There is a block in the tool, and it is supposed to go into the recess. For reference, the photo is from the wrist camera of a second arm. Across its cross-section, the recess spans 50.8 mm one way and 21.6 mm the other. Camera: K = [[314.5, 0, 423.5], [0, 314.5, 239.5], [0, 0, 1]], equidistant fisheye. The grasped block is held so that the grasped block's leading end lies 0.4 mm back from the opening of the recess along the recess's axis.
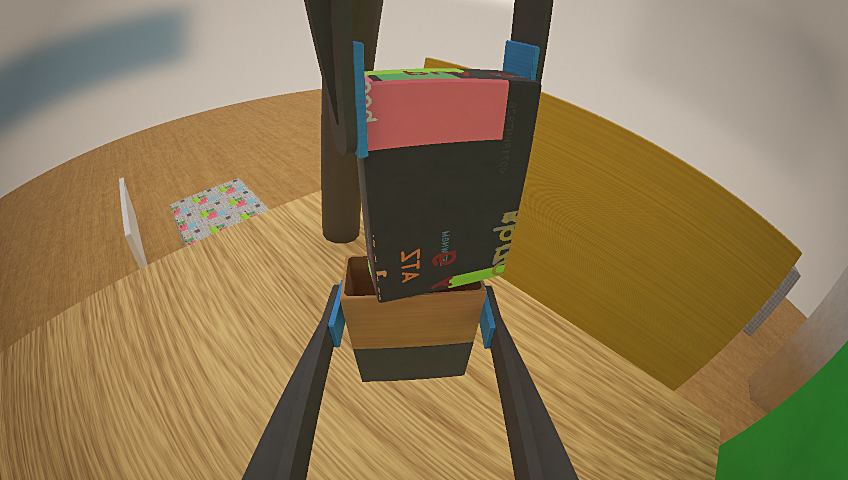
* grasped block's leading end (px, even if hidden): (436, 272)
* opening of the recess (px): (412, 272)
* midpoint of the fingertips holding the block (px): (444, 131)
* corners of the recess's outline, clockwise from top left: (348, 256), (470, 251), (482, 289), (343, 296)
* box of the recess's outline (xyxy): [343, 251, 482, 296]
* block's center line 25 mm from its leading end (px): (439, 218)
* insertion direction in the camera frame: [-0.03, 0.79, 0.62]
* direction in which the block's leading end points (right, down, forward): [-0.02, 0.78, 0.62]
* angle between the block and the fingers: 2°
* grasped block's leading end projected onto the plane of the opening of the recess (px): (436, 272)
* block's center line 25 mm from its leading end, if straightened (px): (440, 217)
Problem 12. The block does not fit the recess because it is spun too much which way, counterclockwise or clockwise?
counterclockwise
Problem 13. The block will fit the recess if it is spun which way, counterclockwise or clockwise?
clockwise
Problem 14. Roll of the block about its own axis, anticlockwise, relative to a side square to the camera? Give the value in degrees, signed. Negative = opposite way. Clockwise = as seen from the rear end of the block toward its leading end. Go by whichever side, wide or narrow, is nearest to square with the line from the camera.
22
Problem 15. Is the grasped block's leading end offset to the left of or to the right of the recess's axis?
right
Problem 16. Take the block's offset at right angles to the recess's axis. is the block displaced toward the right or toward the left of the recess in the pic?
toward the right
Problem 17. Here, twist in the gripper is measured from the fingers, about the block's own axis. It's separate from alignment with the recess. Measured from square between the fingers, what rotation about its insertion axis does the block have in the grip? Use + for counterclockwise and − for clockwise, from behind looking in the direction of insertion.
-13°
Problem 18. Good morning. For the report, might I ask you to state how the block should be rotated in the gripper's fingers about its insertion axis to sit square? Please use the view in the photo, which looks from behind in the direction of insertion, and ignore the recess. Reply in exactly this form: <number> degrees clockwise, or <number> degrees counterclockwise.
13 degrees counterclockwise
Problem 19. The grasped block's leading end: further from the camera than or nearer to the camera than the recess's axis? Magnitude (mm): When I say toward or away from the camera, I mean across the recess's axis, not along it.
1 mm further
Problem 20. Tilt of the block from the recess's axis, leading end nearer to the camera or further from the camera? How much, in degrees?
0°
